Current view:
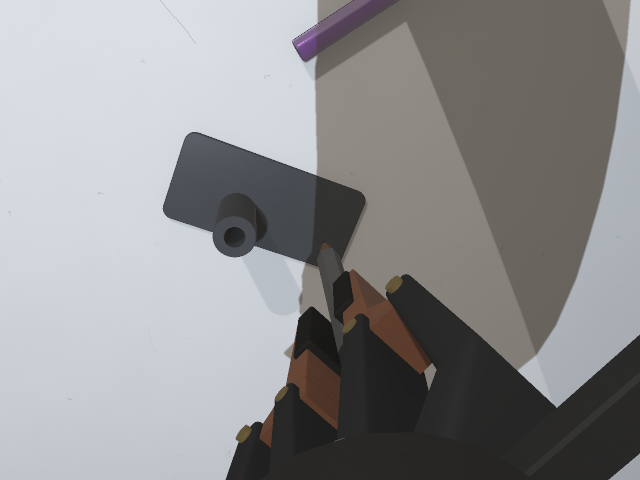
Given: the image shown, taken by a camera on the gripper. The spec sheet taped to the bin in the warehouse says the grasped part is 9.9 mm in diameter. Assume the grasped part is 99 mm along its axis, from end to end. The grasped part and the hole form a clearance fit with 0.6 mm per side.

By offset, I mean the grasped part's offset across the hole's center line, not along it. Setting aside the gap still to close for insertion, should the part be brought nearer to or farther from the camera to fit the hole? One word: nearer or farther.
farther
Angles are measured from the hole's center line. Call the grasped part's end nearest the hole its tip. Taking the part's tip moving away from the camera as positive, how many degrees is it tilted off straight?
-3°
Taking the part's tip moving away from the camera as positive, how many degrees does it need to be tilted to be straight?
3°
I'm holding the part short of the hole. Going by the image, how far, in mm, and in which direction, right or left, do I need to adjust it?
42.1 mm, left
